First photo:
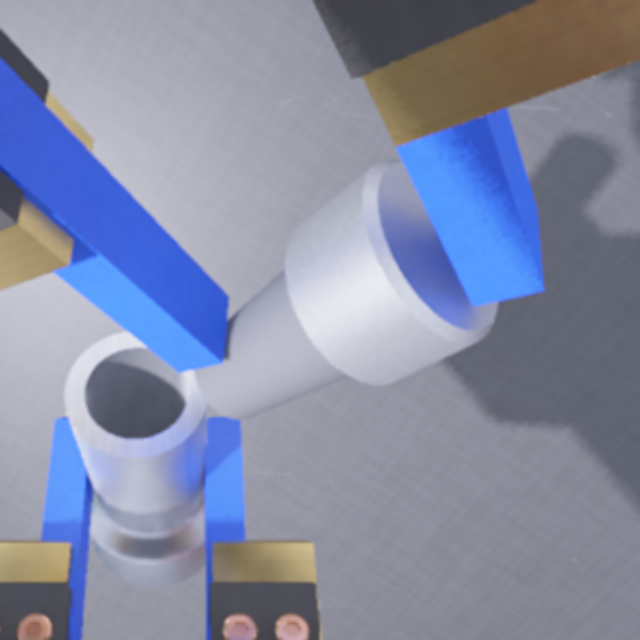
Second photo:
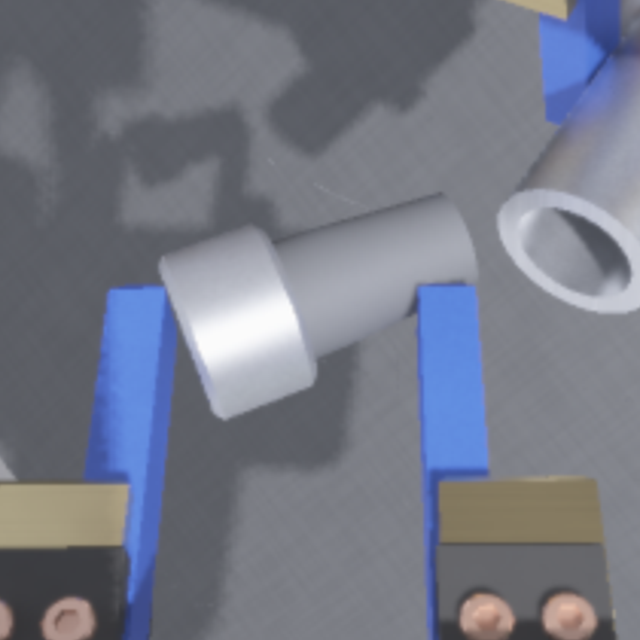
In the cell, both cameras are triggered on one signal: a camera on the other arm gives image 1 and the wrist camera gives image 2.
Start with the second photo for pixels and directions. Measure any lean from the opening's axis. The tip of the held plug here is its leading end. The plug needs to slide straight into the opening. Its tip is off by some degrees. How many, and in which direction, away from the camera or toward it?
12 degrees, toward the camera.
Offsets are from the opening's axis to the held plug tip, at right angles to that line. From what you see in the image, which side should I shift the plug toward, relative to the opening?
The right
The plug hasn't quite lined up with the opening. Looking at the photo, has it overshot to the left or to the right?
It has overshot to the left.
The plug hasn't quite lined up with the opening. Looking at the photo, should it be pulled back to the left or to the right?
It should be pulled back to the right.
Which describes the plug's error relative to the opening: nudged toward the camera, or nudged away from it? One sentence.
It's nudged away from the camera.
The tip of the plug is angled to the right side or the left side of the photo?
It is angled to the right side.
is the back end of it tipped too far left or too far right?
left
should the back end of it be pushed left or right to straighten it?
right
